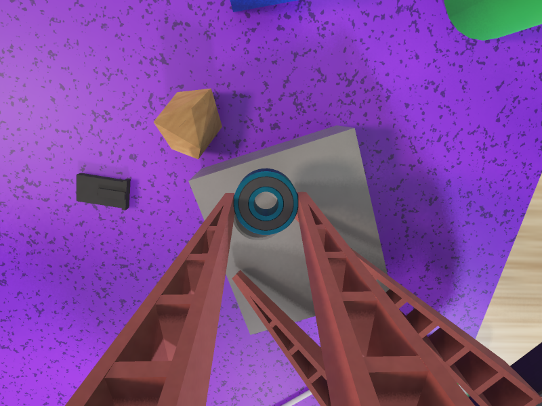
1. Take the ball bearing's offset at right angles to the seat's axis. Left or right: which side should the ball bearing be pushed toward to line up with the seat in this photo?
left
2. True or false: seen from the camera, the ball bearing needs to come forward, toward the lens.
False
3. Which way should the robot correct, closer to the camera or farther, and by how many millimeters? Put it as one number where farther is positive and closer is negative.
+15 mm
